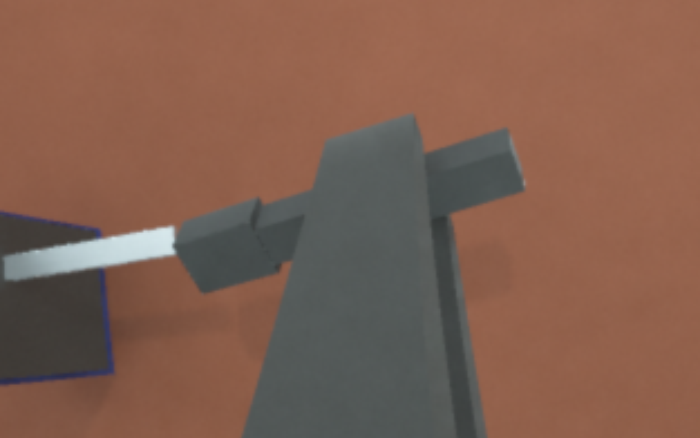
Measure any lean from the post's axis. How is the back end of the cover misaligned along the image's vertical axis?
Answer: Tilted up

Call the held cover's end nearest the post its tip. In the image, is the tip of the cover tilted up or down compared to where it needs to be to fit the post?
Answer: down

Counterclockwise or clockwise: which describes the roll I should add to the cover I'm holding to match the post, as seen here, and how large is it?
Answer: Clockwise, 41°.

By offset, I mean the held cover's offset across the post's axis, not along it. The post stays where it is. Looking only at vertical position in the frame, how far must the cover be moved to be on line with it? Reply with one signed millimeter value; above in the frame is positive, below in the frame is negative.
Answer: +3.7 mm

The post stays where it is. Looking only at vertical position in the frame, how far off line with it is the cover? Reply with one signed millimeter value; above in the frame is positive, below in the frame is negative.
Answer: -3.7 mm

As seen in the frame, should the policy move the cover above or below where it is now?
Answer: Above
